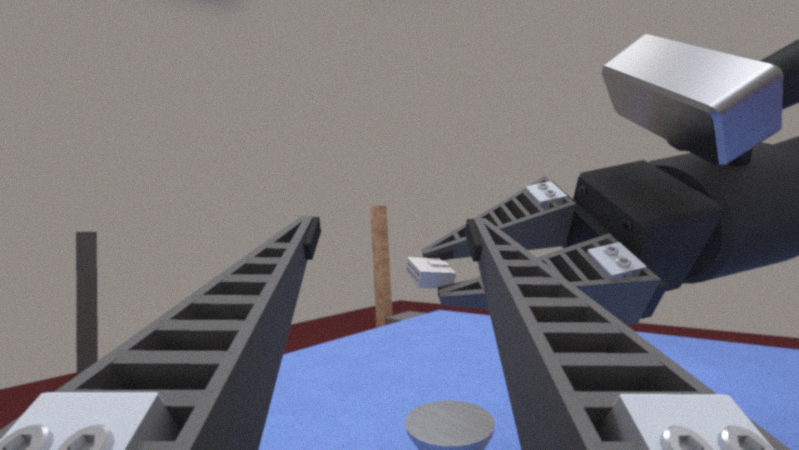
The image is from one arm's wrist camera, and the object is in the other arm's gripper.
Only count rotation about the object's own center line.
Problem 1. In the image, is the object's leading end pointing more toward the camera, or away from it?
Toward

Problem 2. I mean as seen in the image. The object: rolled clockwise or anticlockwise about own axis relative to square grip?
Anticlockwise
